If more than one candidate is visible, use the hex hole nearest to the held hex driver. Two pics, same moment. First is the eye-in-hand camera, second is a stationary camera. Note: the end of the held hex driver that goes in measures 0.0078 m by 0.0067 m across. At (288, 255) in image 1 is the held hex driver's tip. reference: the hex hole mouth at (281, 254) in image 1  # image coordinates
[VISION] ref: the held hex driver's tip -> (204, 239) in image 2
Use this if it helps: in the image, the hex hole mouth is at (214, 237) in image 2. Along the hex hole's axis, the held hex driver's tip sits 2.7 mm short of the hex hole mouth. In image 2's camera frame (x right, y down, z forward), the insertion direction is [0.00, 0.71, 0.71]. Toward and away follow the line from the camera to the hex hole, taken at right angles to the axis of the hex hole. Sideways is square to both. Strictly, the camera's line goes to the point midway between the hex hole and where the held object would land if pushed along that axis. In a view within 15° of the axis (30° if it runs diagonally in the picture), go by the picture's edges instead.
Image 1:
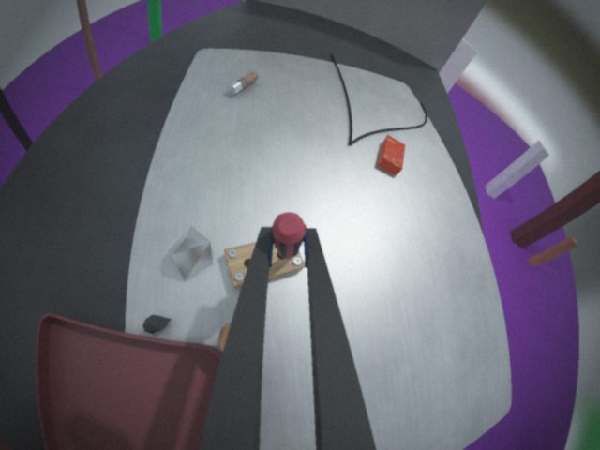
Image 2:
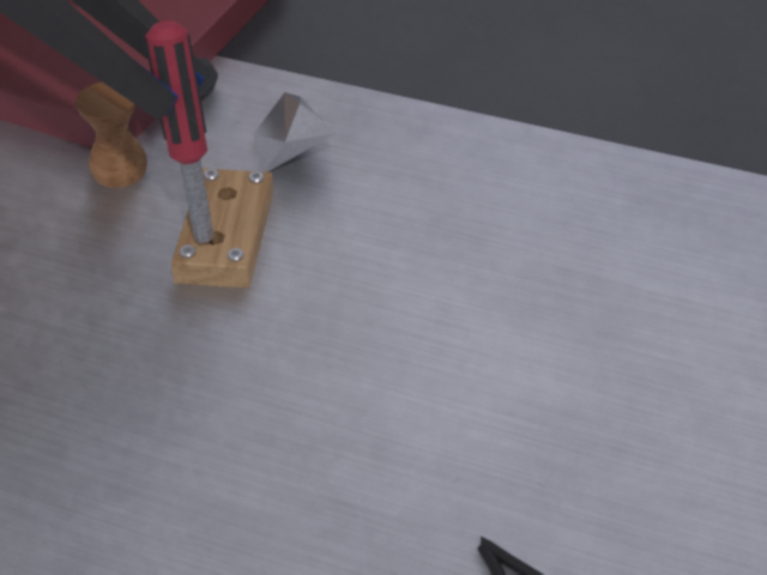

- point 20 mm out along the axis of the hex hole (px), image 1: (286, 245)
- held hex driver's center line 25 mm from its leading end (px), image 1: (288, 250)
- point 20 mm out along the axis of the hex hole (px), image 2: (209, 198)
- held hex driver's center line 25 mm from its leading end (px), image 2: (193, 180)
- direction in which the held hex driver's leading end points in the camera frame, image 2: [0.09, 0.86, 0.51]
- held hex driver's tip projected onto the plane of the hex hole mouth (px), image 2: (205, 244)
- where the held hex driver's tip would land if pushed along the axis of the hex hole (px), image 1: (287, 256)

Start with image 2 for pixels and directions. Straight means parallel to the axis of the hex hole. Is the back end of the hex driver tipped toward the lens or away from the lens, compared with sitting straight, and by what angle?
Away from the lens, 15°

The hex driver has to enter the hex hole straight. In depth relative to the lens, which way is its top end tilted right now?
Away from the lens

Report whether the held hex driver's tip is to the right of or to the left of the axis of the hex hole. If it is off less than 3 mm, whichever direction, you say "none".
left

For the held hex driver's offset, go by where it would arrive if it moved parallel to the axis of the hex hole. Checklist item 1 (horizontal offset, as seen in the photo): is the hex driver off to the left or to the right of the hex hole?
Left

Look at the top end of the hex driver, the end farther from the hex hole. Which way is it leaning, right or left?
Left

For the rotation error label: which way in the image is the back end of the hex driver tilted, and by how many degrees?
Left, 2°

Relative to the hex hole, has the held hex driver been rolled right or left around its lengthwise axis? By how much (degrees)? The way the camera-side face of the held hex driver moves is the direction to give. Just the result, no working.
19° left

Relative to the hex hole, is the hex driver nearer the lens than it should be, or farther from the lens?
Nearer

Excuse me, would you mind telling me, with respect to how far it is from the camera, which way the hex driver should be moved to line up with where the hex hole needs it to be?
Farther from the camera
